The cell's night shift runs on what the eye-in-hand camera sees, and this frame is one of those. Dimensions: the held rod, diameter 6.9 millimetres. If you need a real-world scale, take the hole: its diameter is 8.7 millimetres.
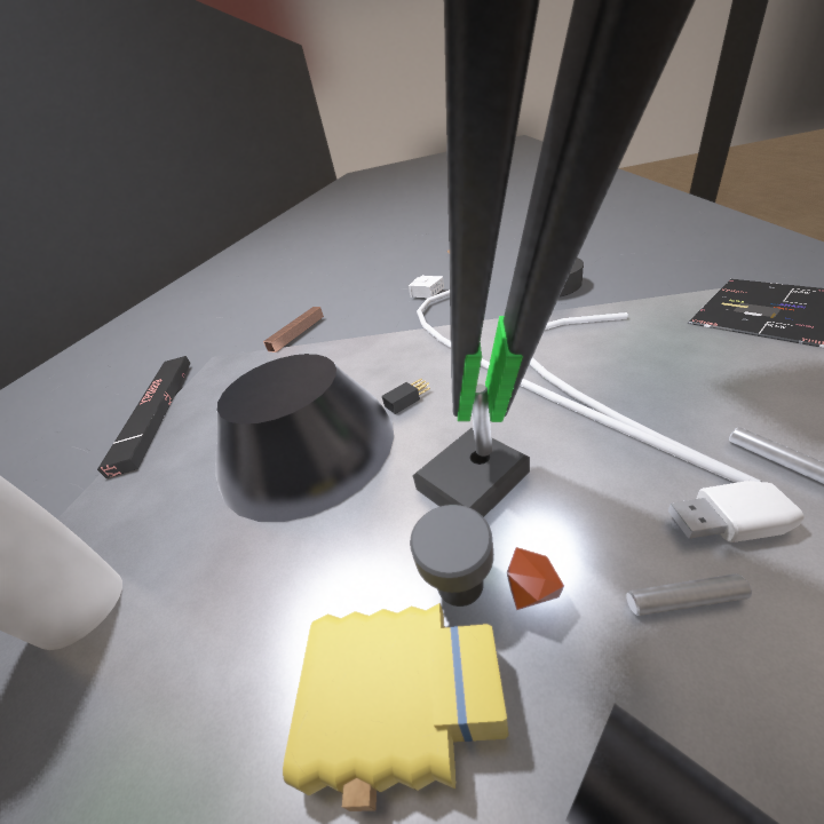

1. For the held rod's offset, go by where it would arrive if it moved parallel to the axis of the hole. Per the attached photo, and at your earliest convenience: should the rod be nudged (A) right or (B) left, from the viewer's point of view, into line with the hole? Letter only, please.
B
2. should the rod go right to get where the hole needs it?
no
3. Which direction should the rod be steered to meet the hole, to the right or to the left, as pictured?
It should be steered to the left.
